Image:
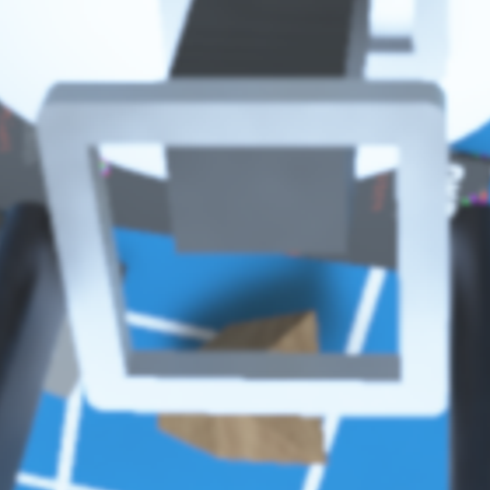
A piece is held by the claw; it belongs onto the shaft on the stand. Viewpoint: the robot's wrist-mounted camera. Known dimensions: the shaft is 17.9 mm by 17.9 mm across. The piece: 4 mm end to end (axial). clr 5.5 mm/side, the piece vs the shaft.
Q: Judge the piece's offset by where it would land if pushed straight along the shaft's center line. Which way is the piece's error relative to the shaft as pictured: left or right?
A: Right

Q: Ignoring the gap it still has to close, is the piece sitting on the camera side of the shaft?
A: No

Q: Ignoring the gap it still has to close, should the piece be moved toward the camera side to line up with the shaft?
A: Yes

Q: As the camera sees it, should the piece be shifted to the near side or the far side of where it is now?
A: the near side
